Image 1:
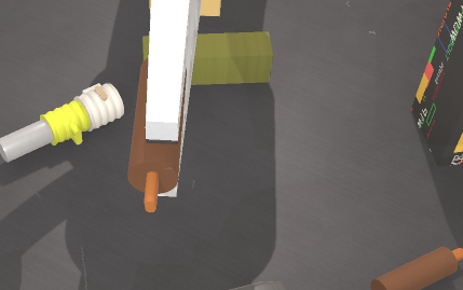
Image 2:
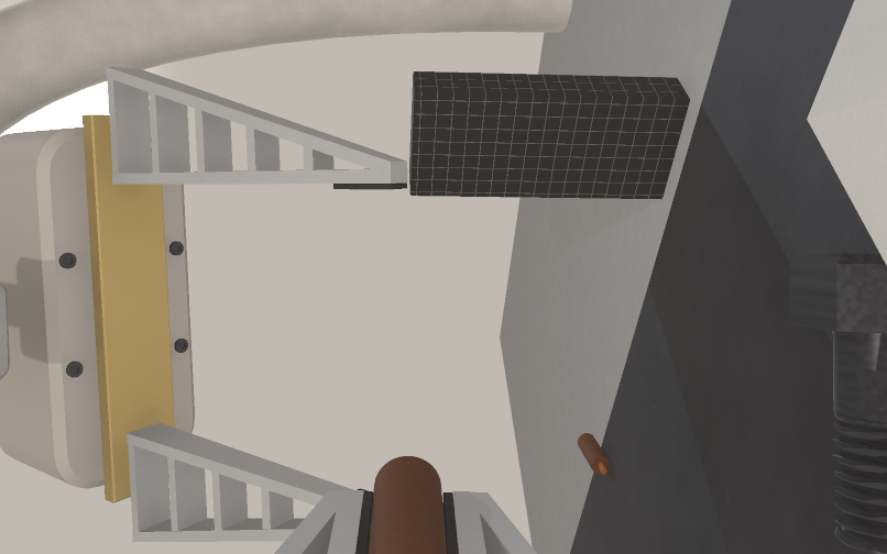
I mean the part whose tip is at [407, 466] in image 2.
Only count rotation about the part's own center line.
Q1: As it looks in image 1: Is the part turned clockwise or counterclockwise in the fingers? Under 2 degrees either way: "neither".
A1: Counterclockwise

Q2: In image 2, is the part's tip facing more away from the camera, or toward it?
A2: Away

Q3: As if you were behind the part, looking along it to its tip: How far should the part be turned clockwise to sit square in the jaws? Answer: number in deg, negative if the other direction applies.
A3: -5
